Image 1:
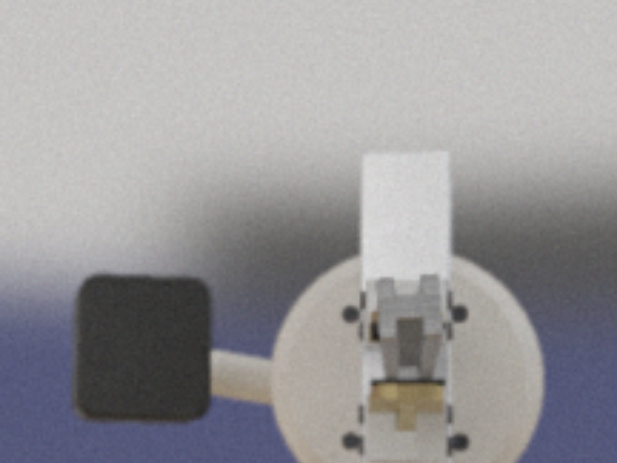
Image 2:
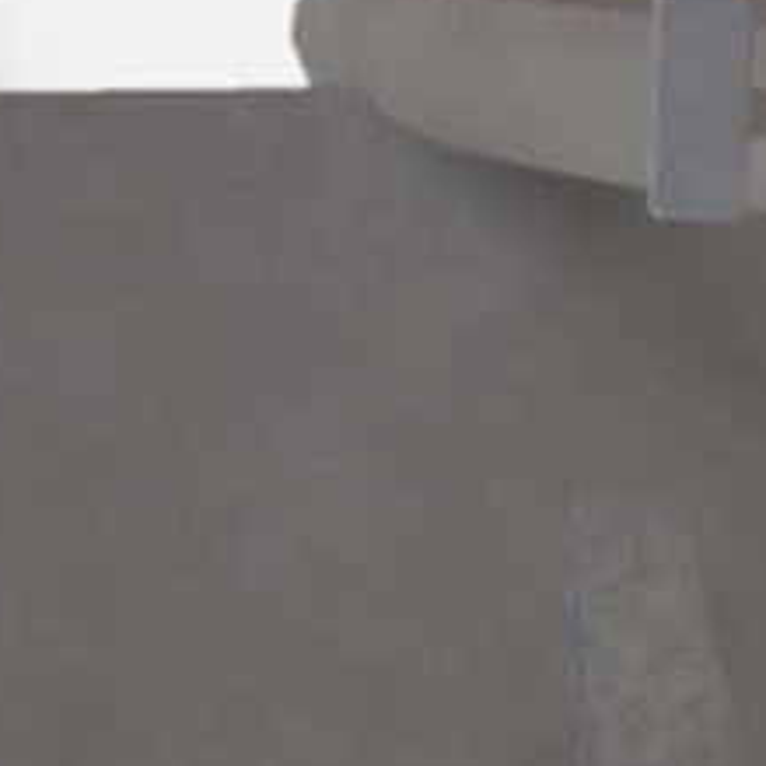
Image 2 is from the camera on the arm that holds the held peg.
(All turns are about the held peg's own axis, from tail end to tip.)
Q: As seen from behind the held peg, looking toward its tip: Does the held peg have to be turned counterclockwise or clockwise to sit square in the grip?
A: counterclockwise

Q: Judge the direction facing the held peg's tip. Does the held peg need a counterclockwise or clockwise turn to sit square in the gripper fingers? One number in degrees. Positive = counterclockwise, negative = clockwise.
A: -4
